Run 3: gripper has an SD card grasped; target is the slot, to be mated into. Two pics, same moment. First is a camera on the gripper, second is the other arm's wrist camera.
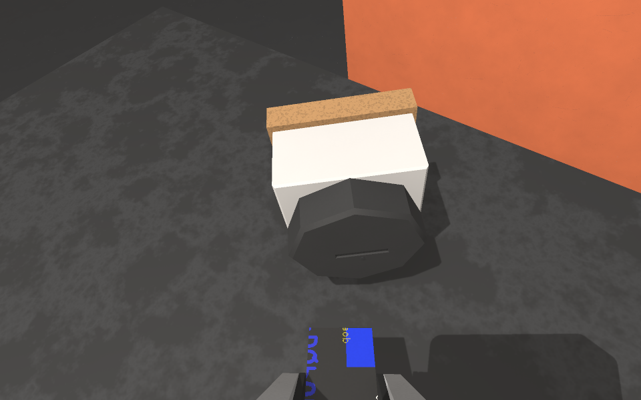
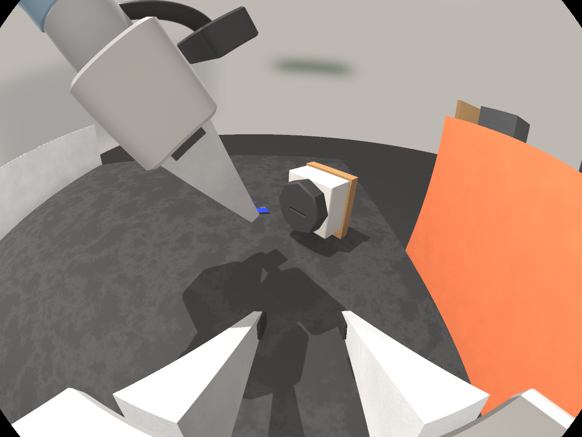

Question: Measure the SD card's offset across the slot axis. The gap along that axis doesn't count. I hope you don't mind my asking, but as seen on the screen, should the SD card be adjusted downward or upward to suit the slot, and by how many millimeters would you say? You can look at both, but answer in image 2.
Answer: Downward, 18.6 mm
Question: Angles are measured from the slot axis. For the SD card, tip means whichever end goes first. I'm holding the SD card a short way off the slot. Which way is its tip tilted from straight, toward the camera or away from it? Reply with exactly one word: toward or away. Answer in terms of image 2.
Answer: away
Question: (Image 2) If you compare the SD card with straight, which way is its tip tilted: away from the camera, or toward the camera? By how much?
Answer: Away from the camera, 7 degrees
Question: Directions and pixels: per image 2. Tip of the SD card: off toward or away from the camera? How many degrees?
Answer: Away, 7°
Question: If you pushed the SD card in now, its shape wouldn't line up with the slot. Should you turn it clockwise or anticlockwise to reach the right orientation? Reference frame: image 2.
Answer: Turn it anticlockwise.
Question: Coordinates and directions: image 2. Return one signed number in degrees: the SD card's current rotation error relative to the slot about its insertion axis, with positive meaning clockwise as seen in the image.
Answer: 5
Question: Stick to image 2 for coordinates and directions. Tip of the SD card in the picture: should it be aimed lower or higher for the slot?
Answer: higher
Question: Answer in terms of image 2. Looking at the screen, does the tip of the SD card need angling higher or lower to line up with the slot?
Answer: Higher
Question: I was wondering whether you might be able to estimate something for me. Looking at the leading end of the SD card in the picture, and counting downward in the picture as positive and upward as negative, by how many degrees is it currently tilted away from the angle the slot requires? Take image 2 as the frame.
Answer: +15°
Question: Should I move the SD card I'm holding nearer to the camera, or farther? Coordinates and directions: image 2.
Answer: I should move it nearer.
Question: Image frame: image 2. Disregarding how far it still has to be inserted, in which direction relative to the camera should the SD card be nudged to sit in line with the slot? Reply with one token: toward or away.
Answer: toward
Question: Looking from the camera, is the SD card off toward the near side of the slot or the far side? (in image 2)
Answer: Far side
